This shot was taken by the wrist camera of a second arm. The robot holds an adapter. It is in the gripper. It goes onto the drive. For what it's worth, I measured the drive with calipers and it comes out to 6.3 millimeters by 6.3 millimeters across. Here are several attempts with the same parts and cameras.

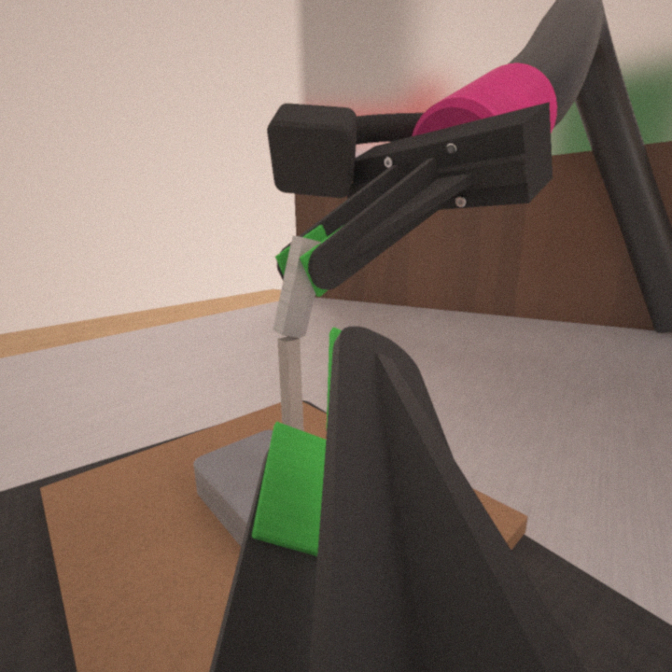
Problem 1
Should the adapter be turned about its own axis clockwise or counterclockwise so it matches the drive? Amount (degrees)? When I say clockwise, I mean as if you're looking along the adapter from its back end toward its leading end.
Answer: 0°

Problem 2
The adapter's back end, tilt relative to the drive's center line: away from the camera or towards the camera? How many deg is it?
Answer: 0°

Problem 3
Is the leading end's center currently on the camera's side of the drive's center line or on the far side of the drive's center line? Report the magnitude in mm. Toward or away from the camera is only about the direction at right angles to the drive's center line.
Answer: far side, 1.6 mm

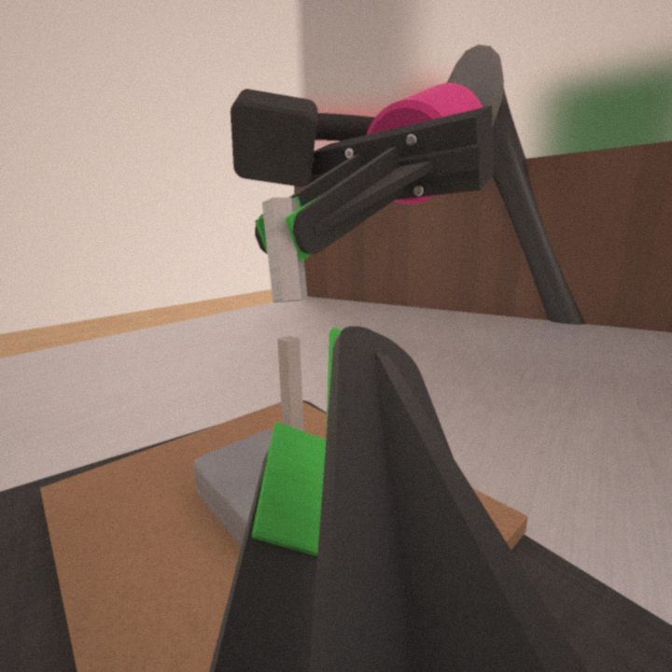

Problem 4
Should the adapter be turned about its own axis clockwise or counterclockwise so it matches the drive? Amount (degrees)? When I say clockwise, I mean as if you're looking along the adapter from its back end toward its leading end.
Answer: clockwise, 3°

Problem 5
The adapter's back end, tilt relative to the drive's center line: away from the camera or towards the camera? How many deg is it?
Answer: away, 10°

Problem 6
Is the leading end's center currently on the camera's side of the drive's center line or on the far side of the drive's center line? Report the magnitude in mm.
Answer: camera's side, 0.8 mm

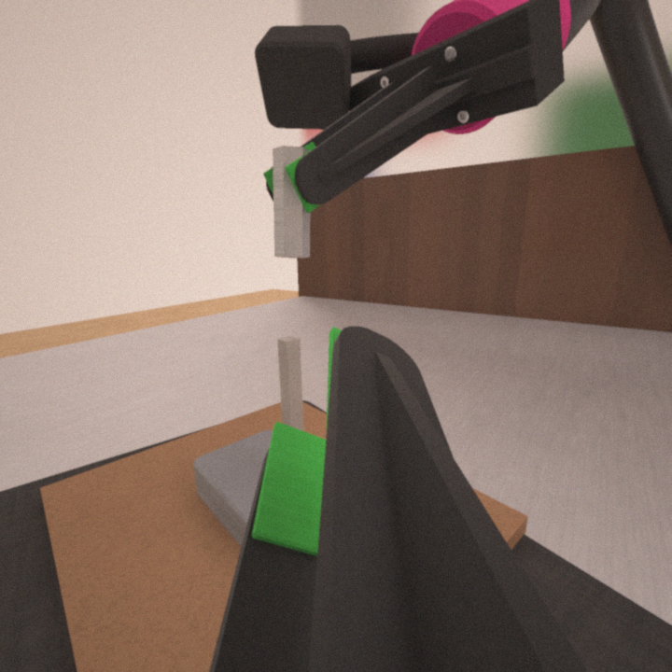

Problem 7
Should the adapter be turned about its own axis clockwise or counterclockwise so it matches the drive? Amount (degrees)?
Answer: counterclockwise, 2°

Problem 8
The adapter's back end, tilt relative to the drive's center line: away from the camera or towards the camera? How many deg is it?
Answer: 0°

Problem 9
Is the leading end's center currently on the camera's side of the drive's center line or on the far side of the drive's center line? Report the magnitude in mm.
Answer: far side, 2.2 mm

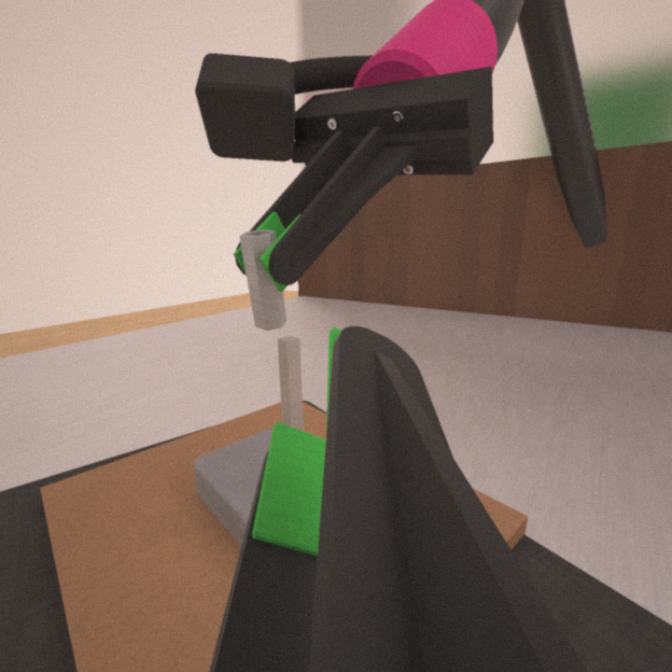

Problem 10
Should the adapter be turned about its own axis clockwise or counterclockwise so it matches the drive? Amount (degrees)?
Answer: clockwise, 9°

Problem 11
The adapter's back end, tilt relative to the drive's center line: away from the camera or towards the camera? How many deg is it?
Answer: towards, 12°

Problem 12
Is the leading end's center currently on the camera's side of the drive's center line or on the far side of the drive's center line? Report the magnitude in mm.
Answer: far side, 9.7 mm

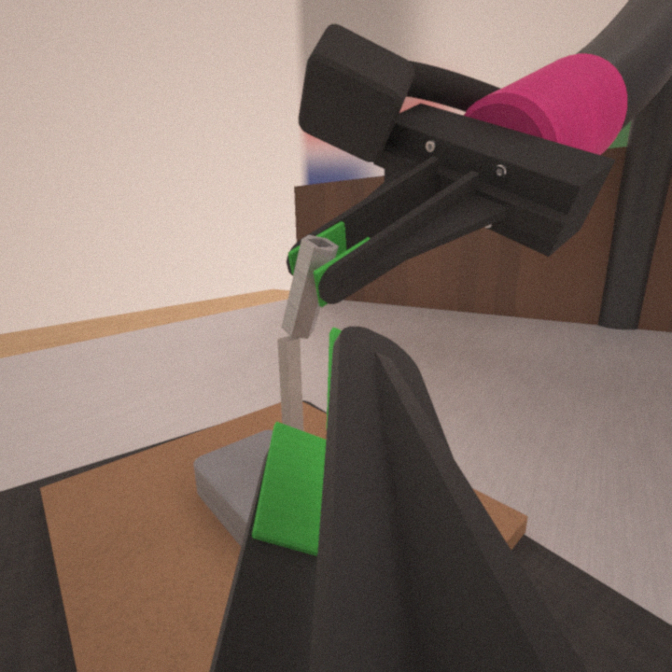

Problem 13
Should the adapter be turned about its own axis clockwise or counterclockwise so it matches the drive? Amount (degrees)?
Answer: clockwise, 3°

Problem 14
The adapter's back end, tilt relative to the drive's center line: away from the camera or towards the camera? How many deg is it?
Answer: towards, 20°

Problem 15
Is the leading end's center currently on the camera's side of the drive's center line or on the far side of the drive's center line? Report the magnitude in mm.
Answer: far side, 2.4 mm
